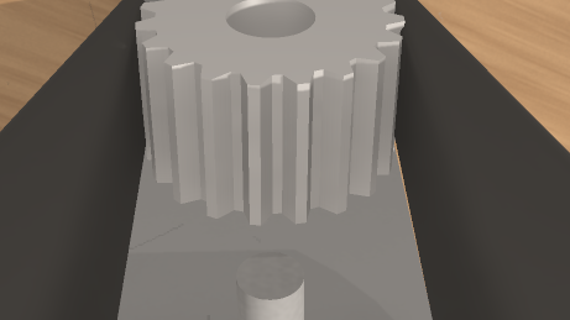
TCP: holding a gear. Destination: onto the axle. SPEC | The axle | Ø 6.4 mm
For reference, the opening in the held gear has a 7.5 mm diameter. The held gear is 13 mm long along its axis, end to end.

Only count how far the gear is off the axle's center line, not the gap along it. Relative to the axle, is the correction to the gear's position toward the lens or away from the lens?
Toward the lens
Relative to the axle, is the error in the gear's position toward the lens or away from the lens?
Away from the lens
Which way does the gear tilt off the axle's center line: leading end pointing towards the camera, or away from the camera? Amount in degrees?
Towards, 1 deg
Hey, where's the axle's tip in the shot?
x=270, y=275
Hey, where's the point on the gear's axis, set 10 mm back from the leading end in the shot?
x=270, y=49
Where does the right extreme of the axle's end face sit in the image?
x=304, y=274
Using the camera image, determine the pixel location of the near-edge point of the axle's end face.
x=270, y=299
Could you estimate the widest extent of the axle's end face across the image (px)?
68 px
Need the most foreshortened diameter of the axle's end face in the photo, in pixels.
47 px
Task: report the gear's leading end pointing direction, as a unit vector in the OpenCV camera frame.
[-0.01, 0.85, 0.52]
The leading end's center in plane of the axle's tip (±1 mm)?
No
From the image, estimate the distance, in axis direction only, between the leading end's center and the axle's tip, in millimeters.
12 mm
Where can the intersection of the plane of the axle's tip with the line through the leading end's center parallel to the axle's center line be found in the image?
x=272, y=247
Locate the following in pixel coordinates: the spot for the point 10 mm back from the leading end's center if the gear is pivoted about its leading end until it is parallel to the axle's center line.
x=269, y=50
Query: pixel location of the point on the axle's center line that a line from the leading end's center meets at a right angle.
x=268, y=172
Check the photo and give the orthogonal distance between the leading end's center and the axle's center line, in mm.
4 mm
